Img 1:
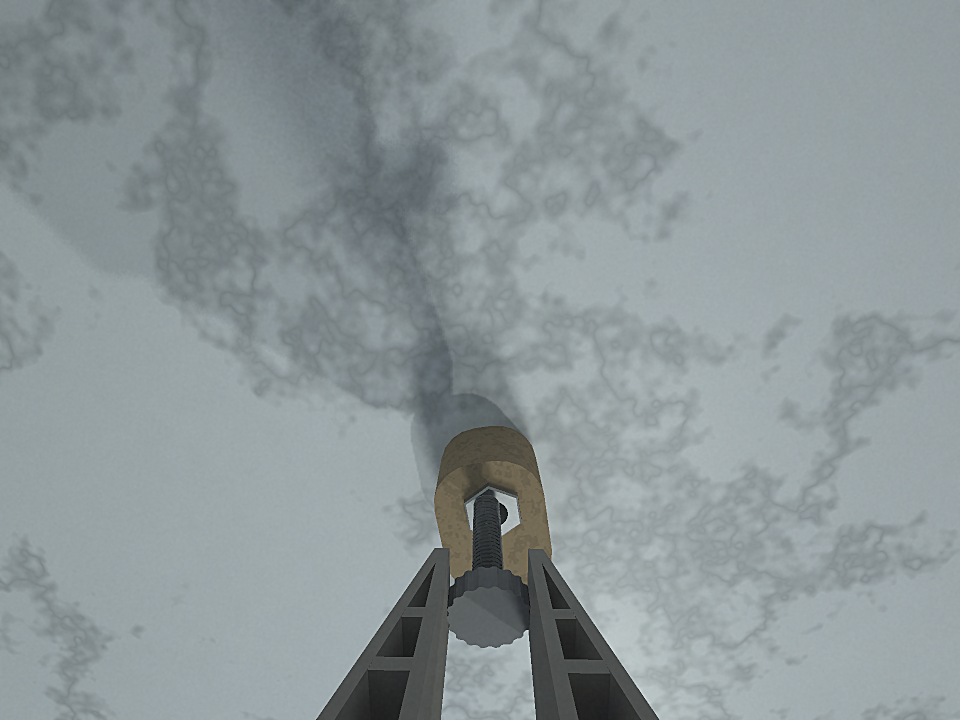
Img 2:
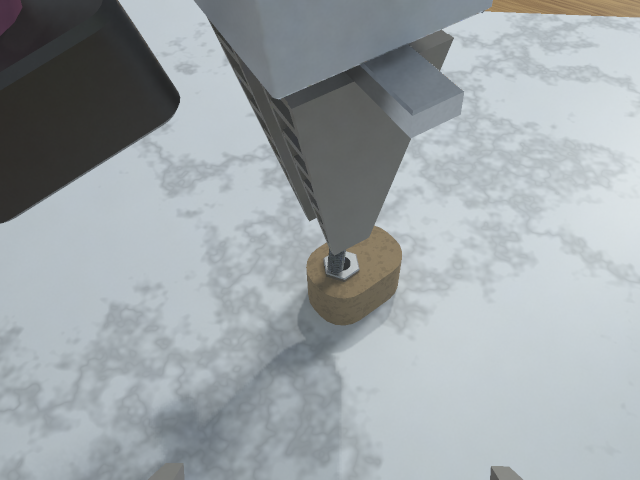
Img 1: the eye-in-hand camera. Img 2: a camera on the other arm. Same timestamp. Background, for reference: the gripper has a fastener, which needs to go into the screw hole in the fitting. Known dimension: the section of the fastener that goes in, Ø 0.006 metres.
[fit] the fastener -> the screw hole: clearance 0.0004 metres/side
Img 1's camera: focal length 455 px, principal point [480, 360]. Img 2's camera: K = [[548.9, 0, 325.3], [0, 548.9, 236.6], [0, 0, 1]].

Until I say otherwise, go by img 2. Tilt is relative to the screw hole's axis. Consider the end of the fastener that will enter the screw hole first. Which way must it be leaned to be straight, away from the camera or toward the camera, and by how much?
Away from the camera, 3.6°
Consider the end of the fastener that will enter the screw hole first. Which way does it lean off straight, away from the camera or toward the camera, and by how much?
Toward the camera, 3.6°
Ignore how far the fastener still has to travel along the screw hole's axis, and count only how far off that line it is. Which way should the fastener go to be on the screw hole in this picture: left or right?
right
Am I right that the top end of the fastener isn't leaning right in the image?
No
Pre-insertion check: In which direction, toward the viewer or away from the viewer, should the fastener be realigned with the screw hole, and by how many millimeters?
Away from the viewer, 3 mm
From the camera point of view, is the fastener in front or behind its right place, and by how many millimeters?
In front, 3 mm
